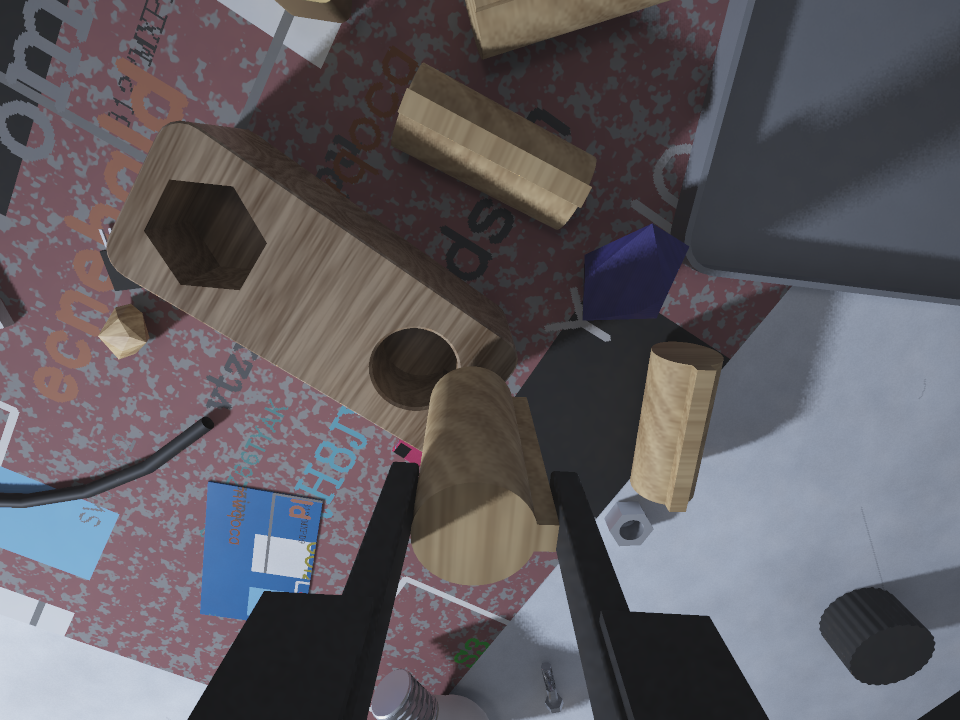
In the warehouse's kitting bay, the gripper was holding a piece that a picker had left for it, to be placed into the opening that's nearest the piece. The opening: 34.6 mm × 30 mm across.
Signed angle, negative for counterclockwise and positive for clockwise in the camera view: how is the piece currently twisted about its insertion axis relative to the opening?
-33°
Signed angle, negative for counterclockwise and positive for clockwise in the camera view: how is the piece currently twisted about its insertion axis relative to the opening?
-33°
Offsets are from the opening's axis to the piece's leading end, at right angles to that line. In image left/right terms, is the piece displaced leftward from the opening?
No
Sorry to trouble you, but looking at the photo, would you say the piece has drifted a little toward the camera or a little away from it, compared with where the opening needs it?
away
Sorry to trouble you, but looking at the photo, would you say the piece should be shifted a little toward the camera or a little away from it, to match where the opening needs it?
toward
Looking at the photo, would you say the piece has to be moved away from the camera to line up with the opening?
No
